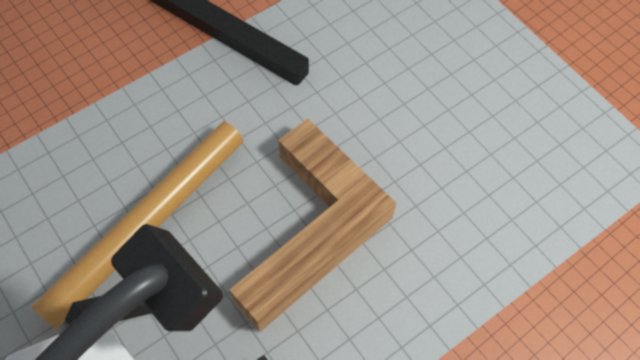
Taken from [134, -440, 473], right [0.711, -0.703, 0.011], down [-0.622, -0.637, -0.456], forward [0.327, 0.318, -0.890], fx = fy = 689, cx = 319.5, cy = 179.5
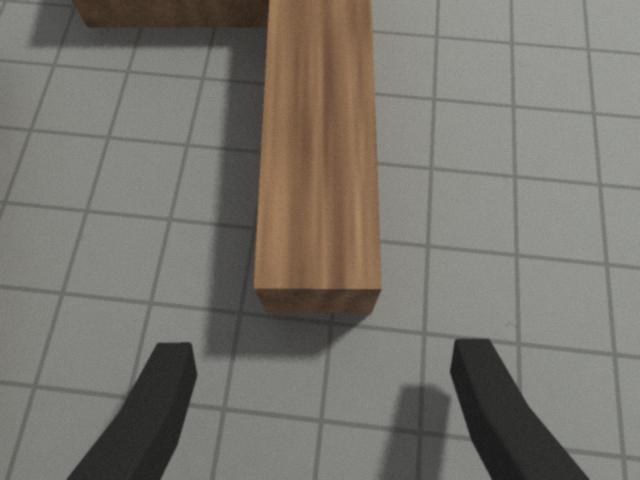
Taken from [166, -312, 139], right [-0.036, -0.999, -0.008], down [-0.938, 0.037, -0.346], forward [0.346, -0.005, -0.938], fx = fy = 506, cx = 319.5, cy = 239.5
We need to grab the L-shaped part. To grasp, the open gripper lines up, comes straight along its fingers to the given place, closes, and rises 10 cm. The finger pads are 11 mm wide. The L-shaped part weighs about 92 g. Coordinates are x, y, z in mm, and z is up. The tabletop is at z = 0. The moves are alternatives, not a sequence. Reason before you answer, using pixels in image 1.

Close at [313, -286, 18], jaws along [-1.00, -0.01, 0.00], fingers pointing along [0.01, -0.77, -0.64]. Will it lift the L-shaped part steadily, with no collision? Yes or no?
Open fingertips: [309, 205] and [367, 152]
Their height above the table: 18 mm
Way in: clear.
The fingers overlap it by 20 mm from their tips.
Width at the pads: 30 mm
Once gripped, the pads press on it head-on.
Weight: about 92 g
Center of mass: [318, 221]
The pads can hold that.
Answer: Yes

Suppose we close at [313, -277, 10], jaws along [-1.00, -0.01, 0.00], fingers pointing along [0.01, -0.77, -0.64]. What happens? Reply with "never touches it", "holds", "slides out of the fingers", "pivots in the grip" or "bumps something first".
Open fingertips: [301, 201] and [358, 150]
Their height above the table: 10 mm
Way in: clear.
The fingers overlap it by 32 mm from their tips.
Width at the pads: 30 mm
Once gripped, the pads press on it head-on.
Weight: about 92 g
Center of mass: [318, 221]
The pads can hold that.
Answer: holds

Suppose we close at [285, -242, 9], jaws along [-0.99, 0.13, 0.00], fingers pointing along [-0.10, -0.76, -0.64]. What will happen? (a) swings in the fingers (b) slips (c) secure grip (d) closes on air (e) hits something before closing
Open fingertips: [238, 191] and [304, 147]
Their height above the table: 9 mm
Way in: a finger hits the L-shaped part at [303, 121].
Answer: e

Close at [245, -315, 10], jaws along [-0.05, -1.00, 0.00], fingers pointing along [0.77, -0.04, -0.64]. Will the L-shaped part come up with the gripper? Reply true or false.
Open fingertips: [271, 238] and [329, 300]
Their height above the table: 10 mm
Way in: clear.
The fingers overlap it by 33 mm from their tips.
Width at the pads: 28 mm
Once gripped, the pads press on it head-on.
Weight: about 92 g
Center of mass: [318, 221]
The pads can hold that.
Answer: true

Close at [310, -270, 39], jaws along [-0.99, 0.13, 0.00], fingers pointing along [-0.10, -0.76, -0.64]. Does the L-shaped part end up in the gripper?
Open fingertips: [286, 175] and [355, 131]
Their height above the table: 39 mm
Way in: clear.
Between the pads: nothing. They close 11 mm to the side of it.
Answer: No

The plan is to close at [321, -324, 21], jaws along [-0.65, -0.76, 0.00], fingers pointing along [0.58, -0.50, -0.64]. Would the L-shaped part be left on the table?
Open fingertips: [379, 164] and [388, 241]
Their height above the table: 21 mm
Way in: clear.
The fingers overlap it by 16 mm from their tips.
They meet a corner or a slope.
That's too steep for friction to hold.
Answer: Yes
